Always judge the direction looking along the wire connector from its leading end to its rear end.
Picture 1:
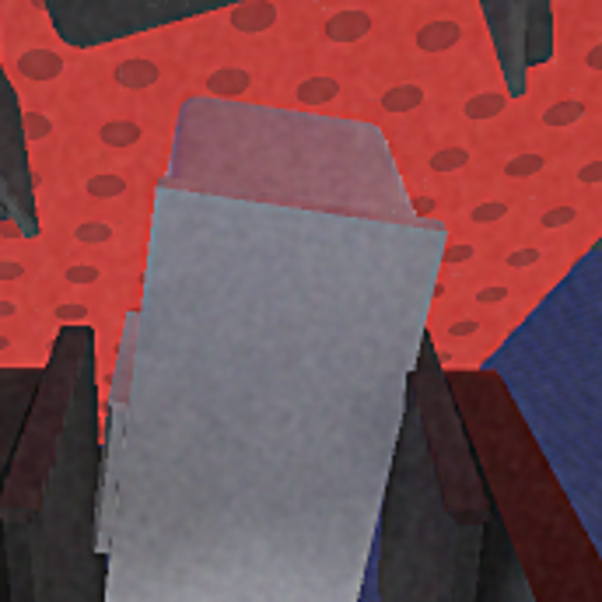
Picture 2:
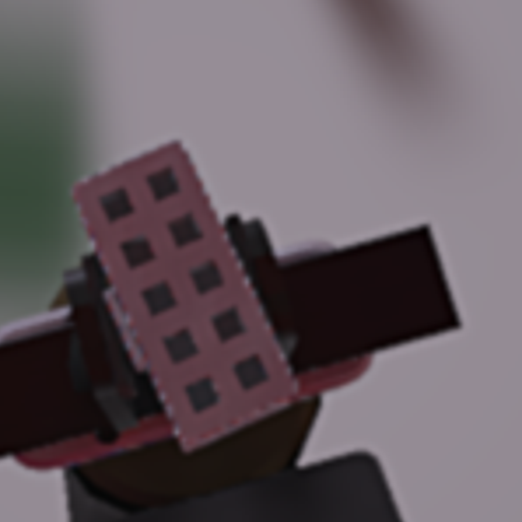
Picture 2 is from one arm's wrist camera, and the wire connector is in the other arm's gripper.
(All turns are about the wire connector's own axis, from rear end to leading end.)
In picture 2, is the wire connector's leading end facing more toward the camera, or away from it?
Toward

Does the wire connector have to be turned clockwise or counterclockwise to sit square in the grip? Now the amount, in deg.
Clockwise, 9°

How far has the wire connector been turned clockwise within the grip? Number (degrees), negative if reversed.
-9
